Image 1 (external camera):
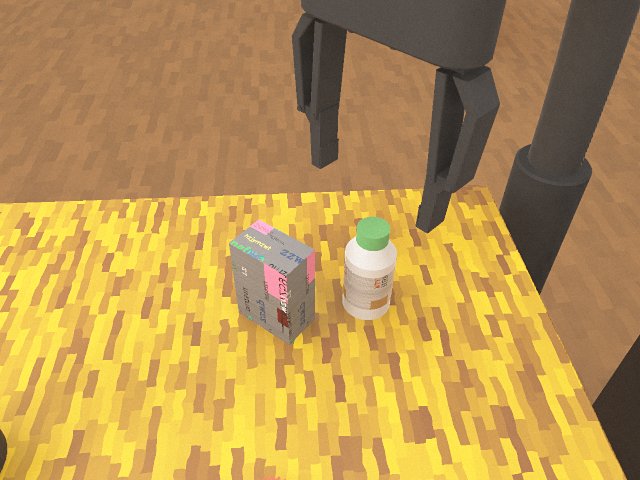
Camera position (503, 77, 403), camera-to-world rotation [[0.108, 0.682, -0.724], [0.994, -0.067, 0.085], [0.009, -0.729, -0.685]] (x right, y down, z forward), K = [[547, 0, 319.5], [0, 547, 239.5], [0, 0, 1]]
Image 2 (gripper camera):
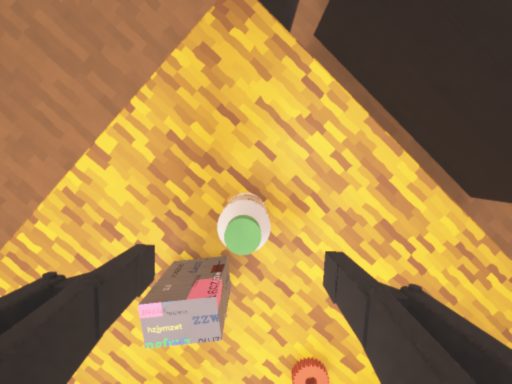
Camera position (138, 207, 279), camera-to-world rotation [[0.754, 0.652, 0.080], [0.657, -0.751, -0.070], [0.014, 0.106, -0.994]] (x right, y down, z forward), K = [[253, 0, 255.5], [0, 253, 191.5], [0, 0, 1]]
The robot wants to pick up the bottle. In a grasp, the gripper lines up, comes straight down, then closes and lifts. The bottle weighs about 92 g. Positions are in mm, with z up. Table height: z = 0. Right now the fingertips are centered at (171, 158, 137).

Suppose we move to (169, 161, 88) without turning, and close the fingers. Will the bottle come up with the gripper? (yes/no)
yes

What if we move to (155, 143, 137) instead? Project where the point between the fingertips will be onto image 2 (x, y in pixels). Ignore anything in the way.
(200, 267)

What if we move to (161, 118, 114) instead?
(191, 286)

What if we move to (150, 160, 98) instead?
(222, 224)

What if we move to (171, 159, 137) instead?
(239, 264)
